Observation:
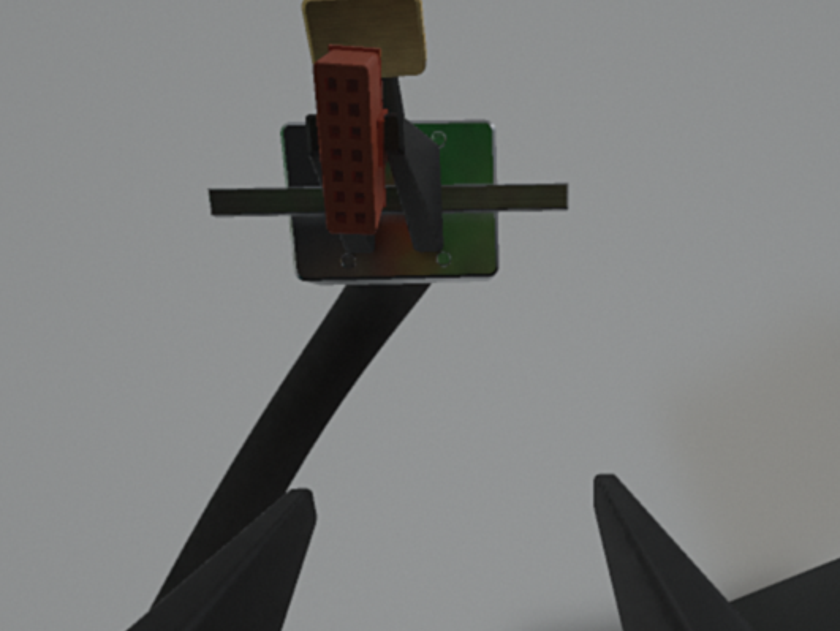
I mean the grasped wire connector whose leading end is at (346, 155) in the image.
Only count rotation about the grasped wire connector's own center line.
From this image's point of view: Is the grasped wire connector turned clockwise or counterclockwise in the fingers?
clockwise
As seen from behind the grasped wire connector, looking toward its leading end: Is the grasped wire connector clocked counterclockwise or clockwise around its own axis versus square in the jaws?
counterclockwise
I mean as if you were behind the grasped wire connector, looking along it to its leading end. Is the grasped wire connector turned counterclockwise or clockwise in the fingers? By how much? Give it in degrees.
counterclockwise, 4 deg
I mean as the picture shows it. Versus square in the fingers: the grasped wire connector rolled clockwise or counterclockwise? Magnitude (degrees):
clockwise, 4 deg
